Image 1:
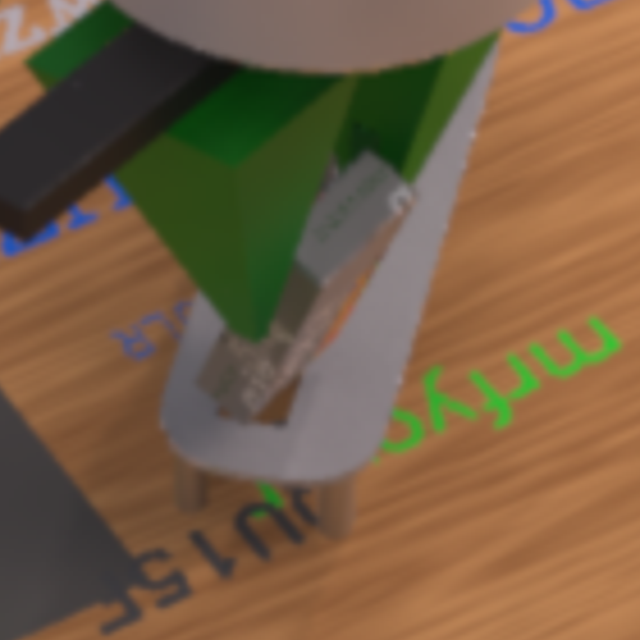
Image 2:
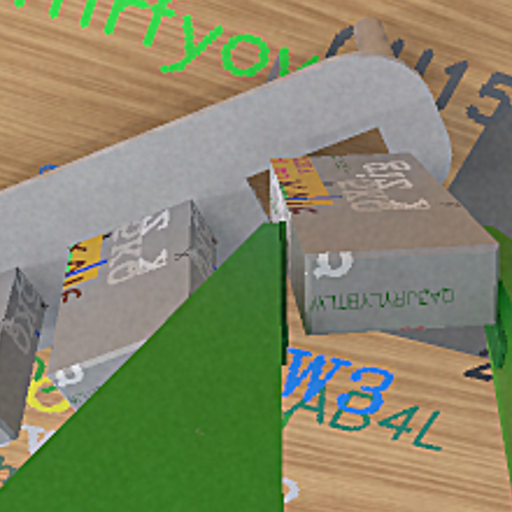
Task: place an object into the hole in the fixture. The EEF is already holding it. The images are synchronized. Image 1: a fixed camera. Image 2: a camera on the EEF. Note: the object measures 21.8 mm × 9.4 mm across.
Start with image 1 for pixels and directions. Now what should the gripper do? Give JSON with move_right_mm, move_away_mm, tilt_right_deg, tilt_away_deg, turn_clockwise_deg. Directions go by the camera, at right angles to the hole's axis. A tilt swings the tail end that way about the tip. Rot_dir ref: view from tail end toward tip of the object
{"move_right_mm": 0.5, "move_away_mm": 2.4, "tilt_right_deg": -15, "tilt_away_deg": 14, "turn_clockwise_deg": -24}
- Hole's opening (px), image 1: (268, 365)
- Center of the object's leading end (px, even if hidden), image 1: (265, 360)
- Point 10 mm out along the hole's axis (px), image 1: (268, 316)
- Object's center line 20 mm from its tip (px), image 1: (303, 292)
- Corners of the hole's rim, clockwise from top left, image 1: (252, 304), (321, 315), (285, 428), (215, 415)
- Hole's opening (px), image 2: (322, 176)
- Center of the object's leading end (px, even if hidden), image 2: (339, 184)
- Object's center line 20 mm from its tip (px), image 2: (365, 227)
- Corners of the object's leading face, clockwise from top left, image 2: (273, 161), (405, 155), (405, 206), (274, 213)
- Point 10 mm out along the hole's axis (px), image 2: (330, 216)
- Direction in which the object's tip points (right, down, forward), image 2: [-0.08, -0.14, 0.99]
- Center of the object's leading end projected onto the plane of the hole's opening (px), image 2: (336, 170)
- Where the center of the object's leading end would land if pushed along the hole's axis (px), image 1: (265, 377)
